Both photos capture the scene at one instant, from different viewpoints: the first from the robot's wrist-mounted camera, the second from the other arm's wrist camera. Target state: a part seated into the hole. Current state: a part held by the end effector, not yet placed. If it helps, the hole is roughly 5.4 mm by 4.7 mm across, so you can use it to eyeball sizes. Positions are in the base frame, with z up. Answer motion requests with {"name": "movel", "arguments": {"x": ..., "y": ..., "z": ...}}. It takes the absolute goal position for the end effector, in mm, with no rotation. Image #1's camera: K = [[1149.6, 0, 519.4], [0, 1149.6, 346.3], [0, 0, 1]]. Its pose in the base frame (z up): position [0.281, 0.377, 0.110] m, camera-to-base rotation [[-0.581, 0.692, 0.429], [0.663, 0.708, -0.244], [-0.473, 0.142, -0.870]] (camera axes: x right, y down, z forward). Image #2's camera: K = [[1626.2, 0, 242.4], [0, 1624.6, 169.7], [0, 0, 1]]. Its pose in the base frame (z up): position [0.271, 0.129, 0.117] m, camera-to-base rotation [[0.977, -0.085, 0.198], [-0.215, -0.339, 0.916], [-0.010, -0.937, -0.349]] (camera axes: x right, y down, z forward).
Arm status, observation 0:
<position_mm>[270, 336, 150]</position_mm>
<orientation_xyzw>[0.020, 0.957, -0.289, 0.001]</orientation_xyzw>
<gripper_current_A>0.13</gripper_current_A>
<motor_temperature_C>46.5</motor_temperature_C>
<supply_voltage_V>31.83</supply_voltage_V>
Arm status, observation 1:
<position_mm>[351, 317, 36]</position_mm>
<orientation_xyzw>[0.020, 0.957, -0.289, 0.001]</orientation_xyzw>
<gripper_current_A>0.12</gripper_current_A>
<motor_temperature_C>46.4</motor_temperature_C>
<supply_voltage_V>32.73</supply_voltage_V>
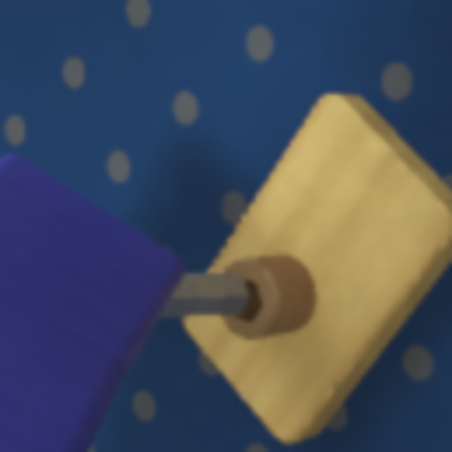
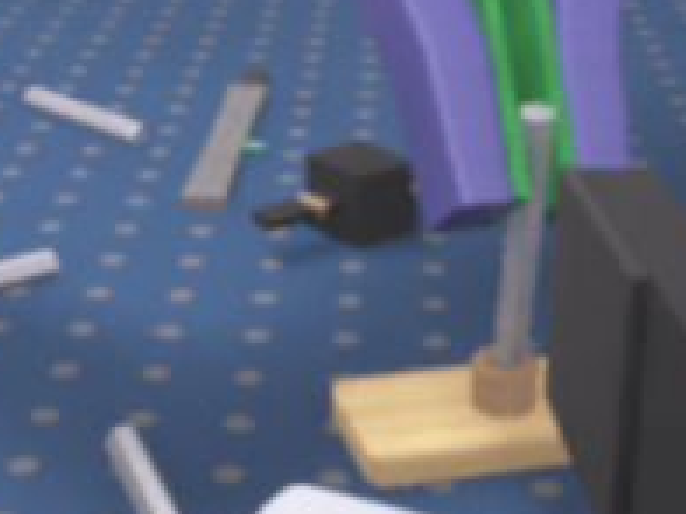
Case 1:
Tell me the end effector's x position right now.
351

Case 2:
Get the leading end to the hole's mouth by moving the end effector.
{"name": "movel", "arguments": {"x": 351, "y": 318, "z": 36}}
